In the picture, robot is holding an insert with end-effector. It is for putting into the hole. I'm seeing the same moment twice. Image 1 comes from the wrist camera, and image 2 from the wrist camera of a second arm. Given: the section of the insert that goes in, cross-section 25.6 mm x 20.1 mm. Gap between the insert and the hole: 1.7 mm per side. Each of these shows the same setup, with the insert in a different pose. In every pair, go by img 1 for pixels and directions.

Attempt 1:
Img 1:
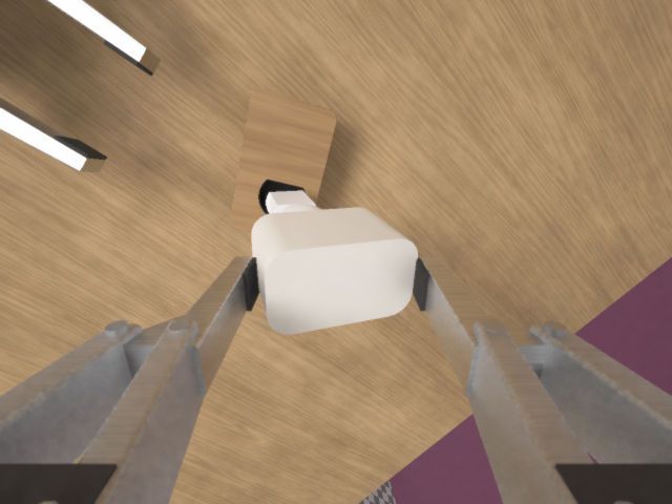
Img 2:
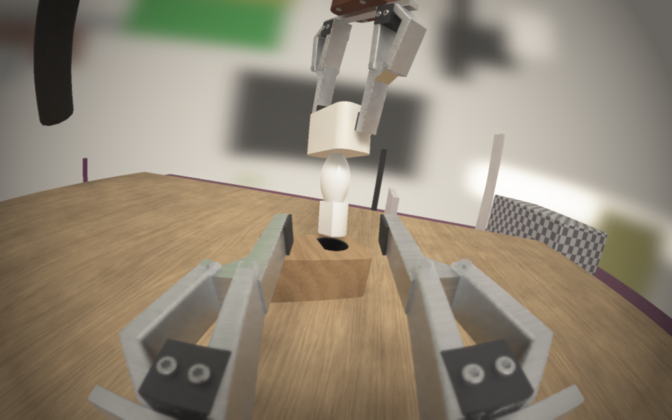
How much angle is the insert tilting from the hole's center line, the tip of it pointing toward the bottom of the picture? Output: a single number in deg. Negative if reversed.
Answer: -3
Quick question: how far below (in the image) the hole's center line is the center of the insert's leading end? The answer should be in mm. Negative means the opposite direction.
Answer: 0.7
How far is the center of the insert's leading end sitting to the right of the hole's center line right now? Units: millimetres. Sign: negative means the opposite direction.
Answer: 2.2
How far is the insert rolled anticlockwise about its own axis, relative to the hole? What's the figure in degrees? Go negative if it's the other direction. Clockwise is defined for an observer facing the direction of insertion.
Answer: 13
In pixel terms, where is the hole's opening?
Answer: (282, 198)
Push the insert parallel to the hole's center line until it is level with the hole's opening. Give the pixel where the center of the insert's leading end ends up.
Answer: (286, 199)

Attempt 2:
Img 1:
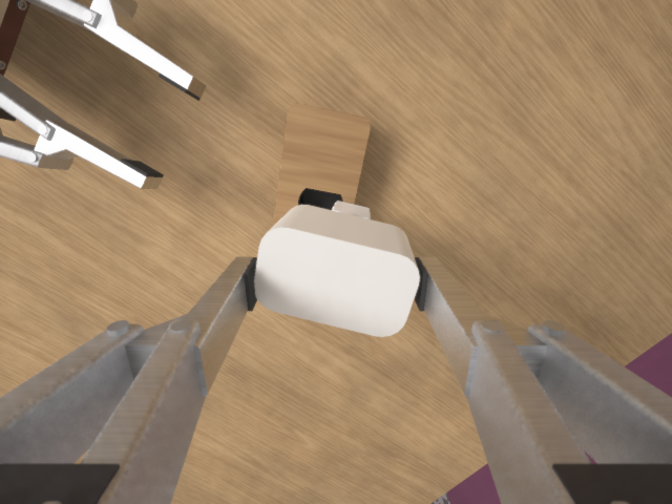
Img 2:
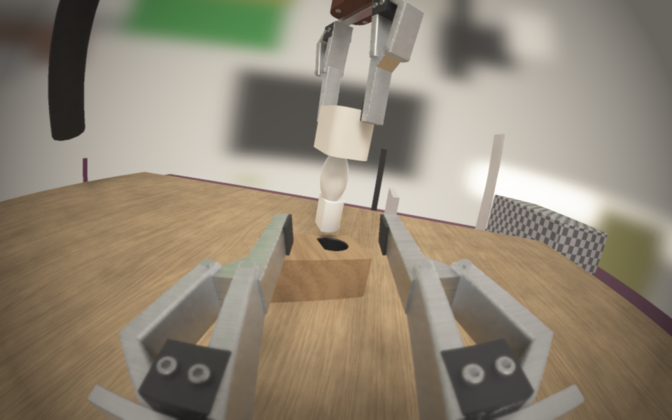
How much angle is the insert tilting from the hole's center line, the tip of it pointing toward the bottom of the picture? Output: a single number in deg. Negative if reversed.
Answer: 1
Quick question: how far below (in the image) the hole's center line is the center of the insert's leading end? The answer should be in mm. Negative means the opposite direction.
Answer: 4.0
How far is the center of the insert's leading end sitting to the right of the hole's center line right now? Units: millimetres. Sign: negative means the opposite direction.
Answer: 20.1
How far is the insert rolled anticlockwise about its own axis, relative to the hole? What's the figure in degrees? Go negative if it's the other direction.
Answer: -1
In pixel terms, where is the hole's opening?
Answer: (320, 205)
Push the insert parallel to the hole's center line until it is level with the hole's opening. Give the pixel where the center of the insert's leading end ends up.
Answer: (350, 211)

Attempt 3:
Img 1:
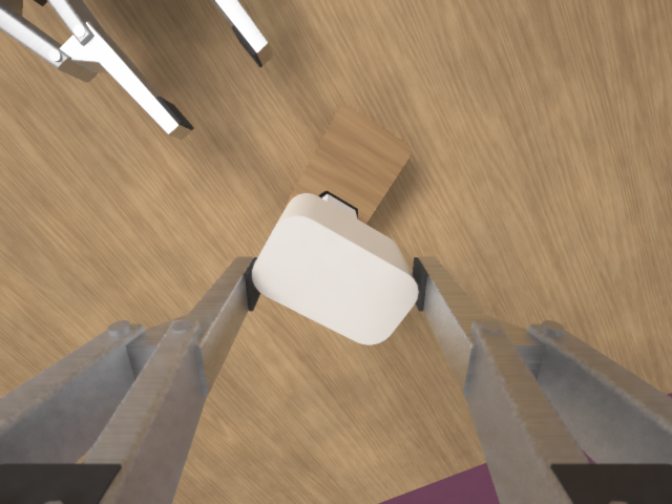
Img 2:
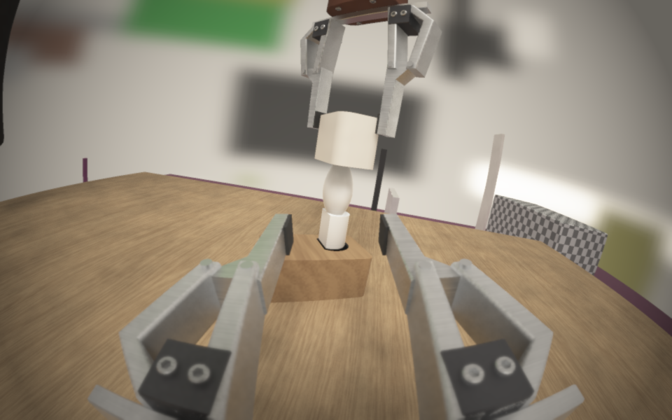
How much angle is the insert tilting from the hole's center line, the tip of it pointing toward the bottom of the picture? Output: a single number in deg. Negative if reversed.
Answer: 0
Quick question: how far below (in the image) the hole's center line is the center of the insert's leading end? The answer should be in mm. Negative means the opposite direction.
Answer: -0.8
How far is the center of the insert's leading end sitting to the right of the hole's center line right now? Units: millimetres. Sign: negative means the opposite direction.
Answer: 0.7
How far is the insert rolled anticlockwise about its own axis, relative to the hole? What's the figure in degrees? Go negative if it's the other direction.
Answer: 0
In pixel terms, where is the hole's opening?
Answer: (334, 212)
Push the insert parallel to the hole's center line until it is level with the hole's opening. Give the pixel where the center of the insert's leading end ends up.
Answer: (335, 211)

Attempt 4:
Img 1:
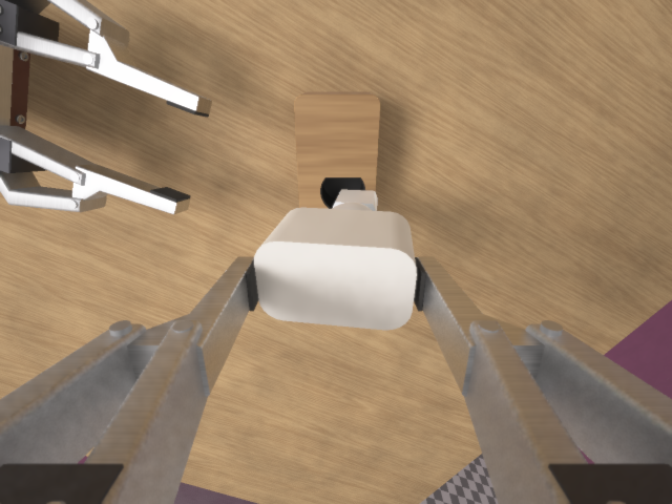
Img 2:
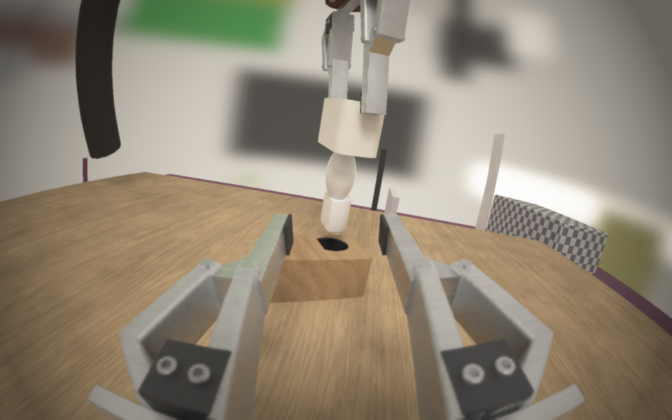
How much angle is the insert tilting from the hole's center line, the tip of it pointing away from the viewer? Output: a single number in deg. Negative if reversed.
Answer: 3
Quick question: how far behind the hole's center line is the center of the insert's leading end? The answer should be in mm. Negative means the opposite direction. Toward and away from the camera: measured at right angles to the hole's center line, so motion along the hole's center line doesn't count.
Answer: 2.9
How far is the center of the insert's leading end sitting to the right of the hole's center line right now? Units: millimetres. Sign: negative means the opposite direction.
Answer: 9.1
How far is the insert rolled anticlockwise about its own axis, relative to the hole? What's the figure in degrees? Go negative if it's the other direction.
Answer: 0
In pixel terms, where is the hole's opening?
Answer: (342, 191)
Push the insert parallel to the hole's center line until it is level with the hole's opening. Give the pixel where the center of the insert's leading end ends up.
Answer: (356, 194)

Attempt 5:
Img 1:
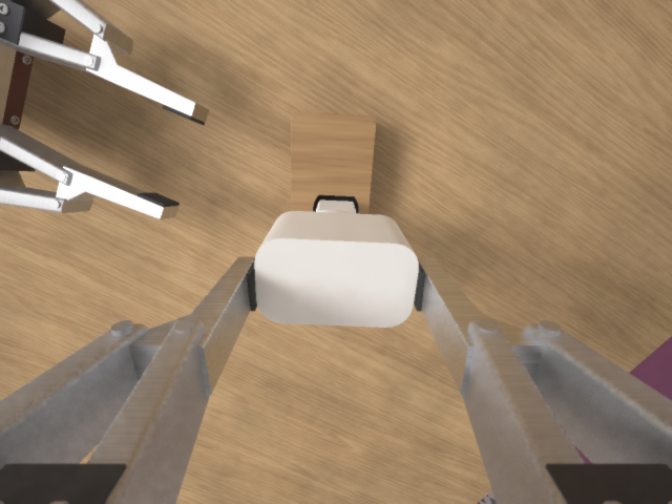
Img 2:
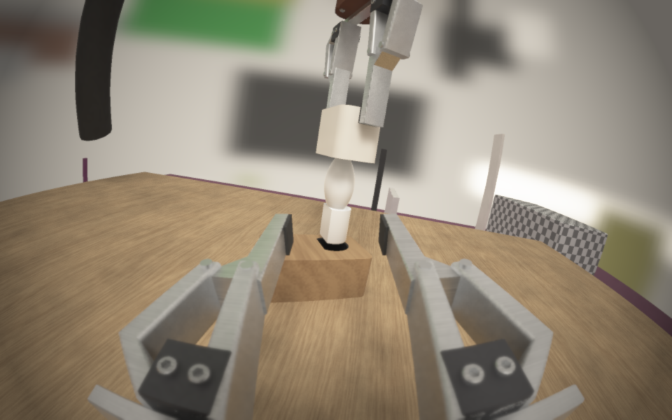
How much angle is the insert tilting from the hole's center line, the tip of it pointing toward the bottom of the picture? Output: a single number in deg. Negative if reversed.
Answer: 0
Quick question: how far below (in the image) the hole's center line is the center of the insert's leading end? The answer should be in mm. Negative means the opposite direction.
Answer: -0.6
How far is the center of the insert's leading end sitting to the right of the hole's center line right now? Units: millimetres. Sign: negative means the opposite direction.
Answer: 0.1
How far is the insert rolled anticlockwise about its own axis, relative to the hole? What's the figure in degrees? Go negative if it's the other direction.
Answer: 0
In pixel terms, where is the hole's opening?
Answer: (335, 210)
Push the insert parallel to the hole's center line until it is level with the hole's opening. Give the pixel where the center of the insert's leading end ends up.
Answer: (335, 209)

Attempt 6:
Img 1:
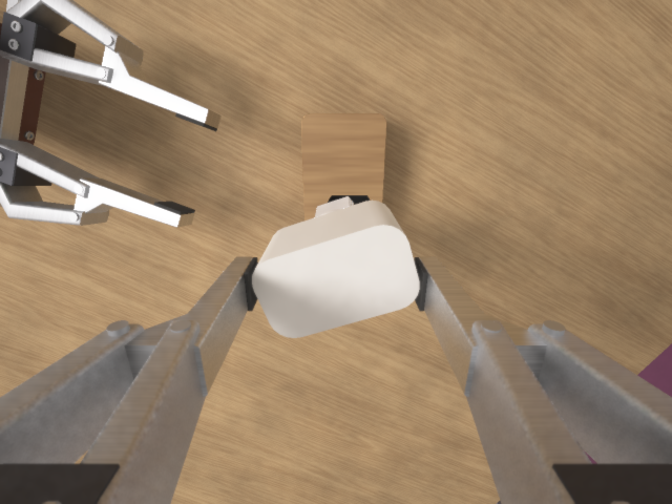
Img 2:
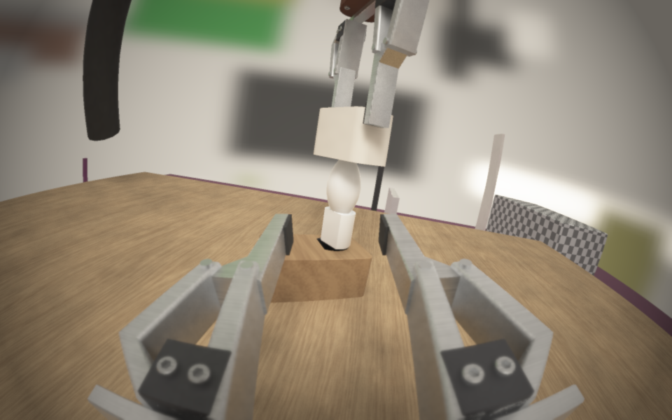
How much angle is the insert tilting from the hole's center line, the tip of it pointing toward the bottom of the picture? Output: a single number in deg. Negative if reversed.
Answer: 0
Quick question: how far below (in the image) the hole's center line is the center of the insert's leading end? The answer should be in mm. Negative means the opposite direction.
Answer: -0.3
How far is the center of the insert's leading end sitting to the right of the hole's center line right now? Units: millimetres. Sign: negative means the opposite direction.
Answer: -8.9
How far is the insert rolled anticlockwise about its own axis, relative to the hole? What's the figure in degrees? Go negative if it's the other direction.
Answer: 18
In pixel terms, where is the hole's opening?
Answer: (349, 210)
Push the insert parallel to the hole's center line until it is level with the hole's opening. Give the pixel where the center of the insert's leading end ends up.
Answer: (335, 209)
